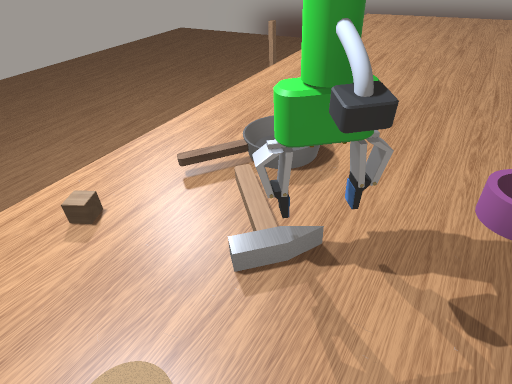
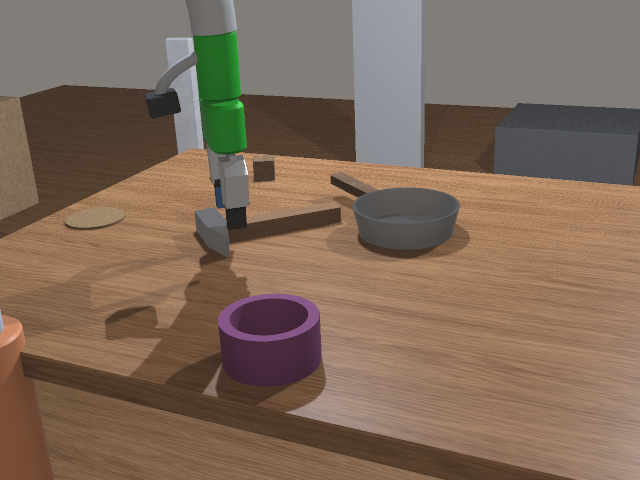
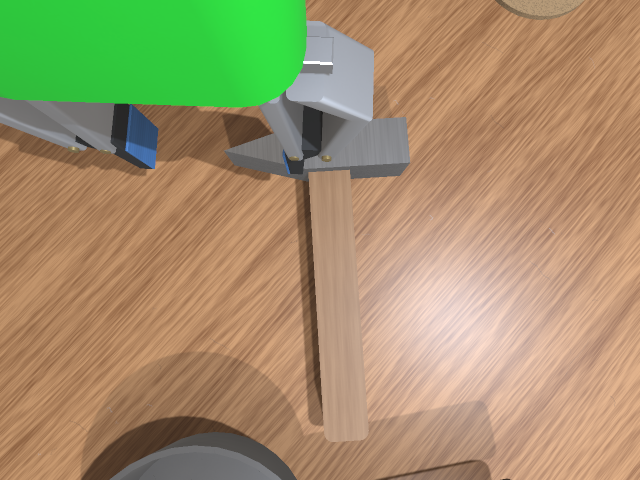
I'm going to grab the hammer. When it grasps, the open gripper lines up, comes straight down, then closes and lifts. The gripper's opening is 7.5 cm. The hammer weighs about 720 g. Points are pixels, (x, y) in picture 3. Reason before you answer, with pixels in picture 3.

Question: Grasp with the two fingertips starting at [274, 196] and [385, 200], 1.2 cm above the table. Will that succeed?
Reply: Way in: clear.
The fingers overlap it by 1.0 cm from their tips.
Width at the pads: 2.9 cm
Once gripped, the pads press on it head-on.
Weight: about 720 g
Center of mass: [333, 164], 2.3 cm horizontally from the middle of where it's gripped
The pads can hold that.
Answer: Yes
